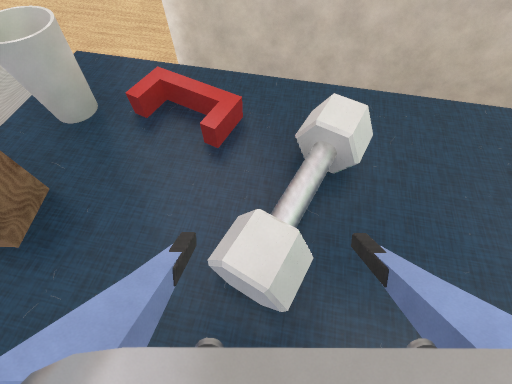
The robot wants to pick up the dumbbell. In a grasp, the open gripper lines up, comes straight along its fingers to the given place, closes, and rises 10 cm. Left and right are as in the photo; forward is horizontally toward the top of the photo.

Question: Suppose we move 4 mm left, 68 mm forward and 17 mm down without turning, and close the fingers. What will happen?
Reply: The fingers miss it, and close on air.

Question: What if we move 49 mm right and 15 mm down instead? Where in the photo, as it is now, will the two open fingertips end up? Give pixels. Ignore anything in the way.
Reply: (290, 249) and (430, 250)

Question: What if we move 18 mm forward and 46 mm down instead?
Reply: (212, 237) and (324, 238)

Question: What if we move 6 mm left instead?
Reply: (185, 239) and (339, 240)

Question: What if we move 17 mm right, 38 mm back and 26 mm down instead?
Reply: (229, 327) and (380, 328)

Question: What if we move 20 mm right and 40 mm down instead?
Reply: (240, 261) and (361, 262)

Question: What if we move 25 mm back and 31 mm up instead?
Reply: (170, 276) and (394, 278)

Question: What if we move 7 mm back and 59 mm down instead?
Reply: (212, 279) and (325, 280)

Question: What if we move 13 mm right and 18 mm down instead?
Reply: (225, 250) and (362, 251)
